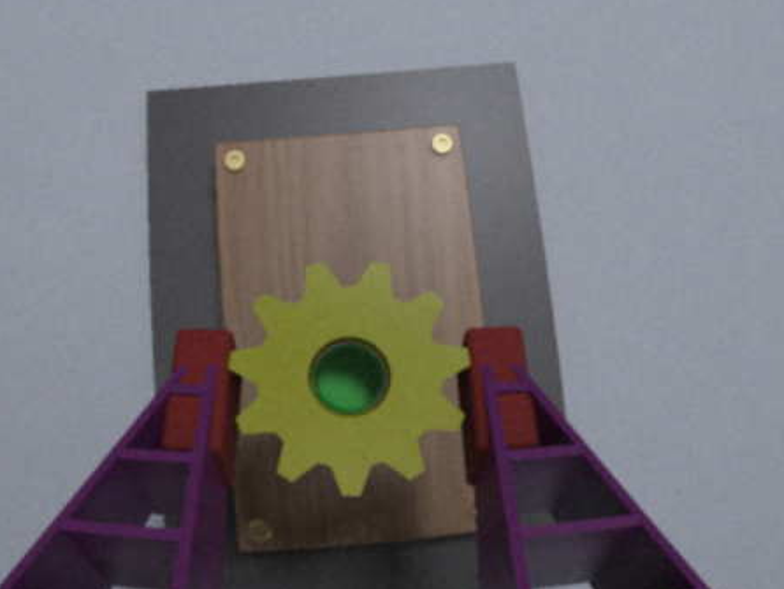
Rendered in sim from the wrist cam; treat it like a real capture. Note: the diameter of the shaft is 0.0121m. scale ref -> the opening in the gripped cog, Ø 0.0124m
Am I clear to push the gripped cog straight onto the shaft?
Yes. It's lined up and straight, so push it straight on.
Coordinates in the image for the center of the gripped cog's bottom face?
(349, 378)
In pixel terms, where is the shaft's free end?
(349, 378)
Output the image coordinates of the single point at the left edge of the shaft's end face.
(318, 378)
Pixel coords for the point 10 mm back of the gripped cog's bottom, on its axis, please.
(349, 377)
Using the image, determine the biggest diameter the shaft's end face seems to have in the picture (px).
62
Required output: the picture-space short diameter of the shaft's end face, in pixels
60
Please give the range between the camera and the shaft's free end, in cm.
14.1 cm
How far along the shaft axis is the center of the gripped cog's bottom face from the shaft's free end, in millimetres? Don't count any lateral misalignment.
Hard to tell when looking along the axis: roughly 0 to 5 mm. A side view would settle it.
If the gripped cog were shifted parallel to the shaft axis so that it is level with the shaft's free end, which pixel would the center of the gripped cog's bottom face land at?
(349, 378)
